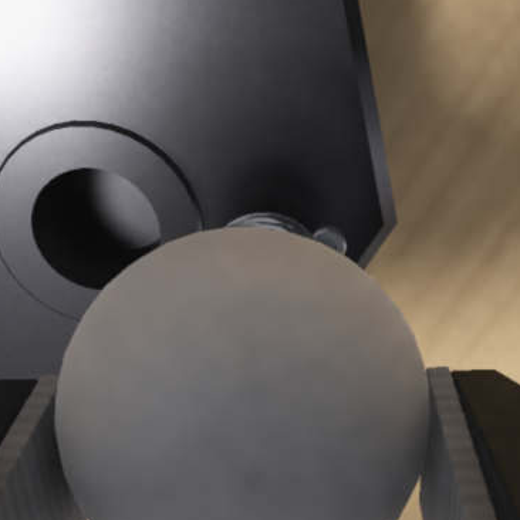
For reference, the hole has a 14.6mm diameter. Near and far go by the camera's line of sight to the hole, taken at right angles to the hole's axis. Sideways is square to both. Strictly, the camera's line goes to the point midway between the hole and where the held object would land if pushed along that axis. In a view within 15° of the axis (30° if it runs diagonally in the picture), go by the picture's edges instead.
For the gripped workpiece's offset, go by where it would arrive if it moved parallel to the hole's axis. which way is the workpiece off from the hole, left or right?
right
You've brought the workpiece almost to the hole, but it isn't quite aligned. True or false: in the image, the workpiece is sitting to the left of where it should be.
False
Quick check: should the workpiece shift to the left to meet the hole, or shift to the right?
It should shift to the left.
